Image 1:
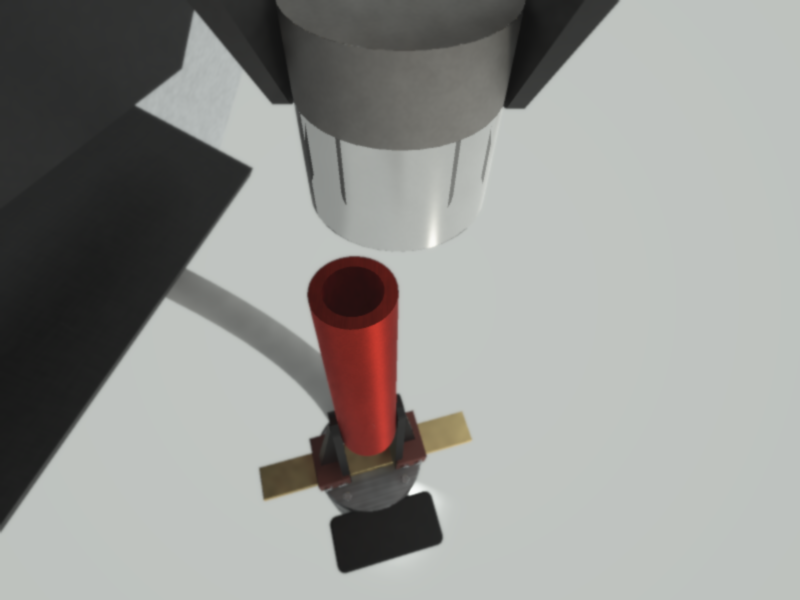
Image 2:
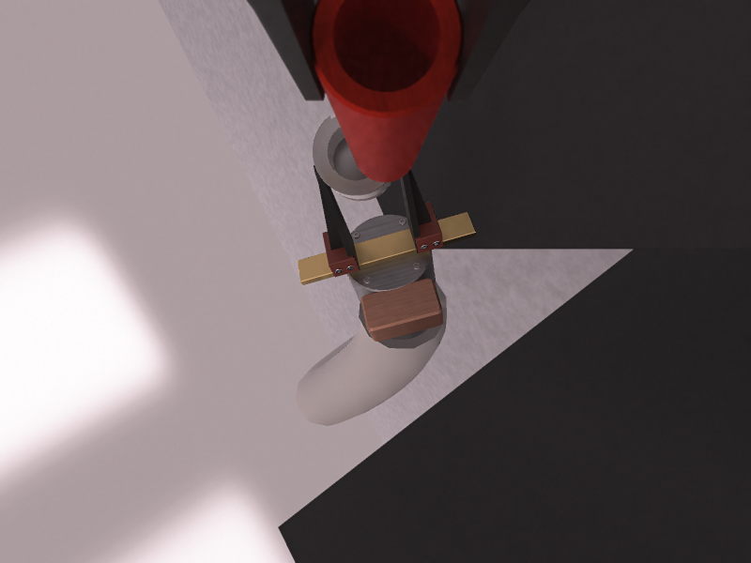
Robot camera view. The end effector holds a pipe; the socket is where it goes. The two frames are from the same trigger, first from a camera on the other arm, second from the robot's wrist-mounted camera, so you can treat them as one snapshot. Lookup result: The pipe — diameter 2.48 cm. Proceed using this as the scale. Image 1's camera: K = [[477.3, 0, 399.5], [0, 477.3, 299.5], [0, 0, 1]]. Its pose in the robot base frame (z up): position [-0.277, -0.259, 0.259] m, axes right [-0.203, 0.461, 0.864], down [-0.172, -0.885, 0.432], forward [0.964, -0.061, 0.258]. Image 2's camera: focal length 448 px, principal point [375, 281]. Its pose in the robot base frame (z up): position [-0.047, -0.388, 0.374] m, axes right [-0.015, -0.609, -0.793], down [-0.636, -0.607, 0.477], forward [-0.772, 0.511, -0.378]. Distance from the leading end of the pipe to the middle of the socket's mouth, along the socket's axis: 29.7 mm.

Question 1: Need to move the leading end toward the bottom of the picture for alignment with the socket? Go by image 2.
No
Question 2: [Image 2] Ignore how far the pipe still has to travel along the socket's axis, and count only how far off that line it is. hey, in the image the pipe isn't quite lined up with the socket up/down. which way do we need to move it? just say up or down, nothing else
up
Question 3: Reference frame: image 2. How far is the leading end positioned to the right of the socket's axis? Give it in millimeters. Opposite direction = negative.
13.3
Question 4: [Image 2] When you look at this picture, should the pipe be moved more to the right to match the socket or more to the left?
left
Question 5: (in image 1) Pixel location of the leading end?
[353, 290]
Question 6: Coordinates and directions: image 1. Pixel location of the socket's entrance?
[397, 187]
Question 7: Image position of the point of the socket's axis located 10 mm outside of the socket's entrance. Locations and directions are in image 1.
[396, 218]
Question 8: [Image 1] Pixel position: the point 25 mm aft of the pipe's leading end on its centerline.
[358, 338]
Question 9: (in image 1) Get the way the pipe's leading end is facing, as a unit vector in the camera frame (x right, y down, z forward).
[0.02, -0.58, -0.82]
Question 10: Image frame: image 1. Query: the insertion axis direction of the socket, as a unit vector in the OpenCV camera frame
[0.02, -0.58, -0.82]
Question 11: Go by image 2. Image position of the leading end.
[384, 150]
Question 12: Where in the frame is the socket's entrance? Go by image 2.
[355, 151]
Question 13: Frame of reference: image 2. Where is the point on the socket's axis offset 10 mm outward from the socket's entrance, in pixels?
[354, 147]
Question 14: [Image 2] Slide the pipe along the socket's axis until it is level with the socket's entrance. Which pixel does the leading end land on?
[384, 161]
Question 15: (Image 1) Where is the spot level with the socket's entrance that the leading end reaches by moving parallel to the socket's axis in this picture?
[344, 210]
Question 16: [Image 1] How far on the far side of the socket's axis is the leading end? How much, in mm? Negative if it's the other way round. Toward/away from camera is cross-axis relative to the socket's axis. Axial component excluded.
-7.0
